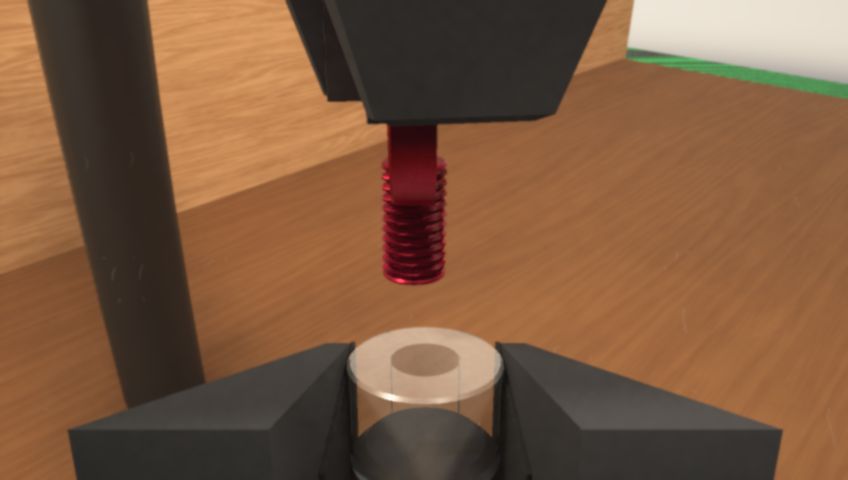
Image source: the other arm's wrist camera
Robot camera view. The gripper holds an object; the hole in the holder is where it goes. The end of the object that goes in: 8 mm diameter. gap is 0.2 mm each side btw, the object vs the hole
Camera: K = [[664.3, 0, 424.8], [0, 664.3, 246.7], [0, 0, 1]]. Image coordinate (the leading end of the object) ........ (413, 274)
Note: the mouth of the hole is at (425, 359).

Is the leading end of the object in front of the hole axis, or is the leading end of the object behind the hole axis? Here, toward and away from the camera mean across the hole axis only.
Behind
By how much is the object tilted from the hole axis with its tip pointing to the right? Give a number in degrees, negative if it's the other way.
-0.5
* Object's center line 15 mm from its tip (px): (414, 155)
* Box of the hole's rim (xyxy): [390, 343, 460, 376]
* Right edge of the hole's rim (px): (460, 358)
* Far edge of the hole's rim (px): (425, 343)
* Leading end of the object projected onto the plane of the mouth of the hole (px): (414, 334)
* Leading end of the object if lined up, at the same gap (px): (425, 294)
